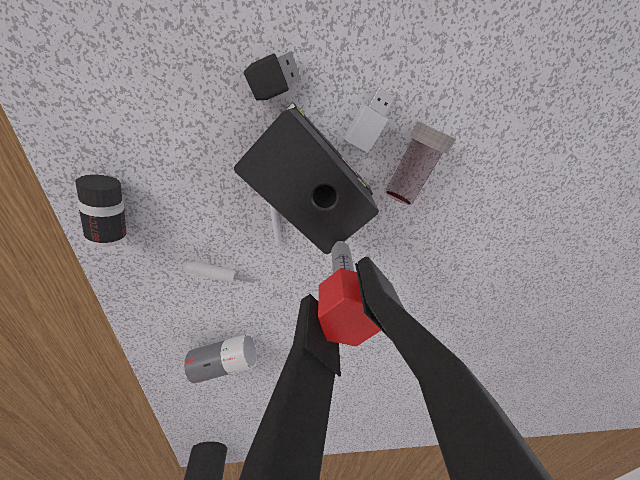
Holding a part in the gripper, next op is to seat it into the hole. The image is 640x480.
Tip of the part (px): (340, 245)
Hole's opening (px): (324, 197)
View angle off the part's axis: 28.4°
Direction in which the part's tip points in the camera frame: [-0.01, -0.47, 0.88]
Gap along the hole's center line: 1.4 mm
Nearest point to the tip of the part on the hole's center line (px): (324, 198)
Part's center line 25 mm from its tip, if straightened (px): (342, 268)
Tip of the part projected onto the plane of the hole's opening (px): (340, 244)
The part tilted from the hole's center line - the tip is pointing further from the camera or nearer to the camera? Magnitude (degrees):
0.3° further
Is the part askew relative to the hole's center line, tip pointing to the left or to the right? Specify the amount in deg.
0.3° left
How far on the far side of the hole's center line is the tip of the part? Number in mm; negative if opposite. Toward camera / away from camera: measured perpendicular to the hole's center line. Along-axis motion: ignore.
30.6
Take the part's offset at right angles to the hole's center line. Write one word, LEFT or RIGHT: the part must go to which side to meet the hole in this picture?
LEFT
